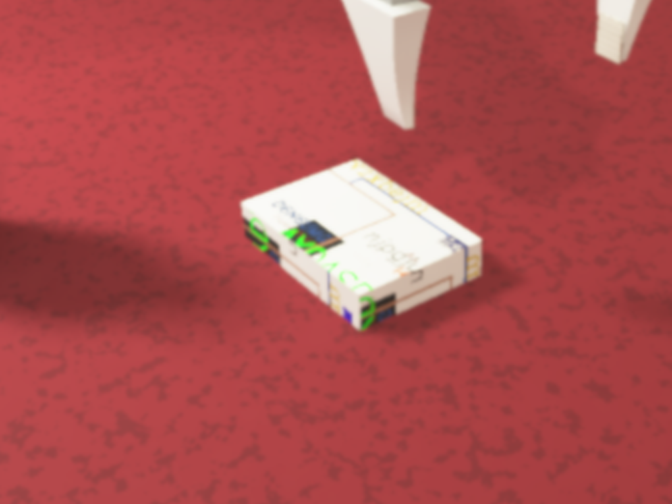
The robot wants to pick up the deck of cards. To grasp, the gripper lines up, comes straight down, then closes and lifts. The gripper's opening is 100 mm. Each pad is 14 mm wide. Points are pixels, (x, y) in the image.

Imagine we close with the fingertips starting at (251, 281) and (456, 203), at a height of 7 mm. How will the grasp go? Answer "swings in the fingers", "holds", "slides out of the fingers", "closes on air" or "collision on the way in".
holds
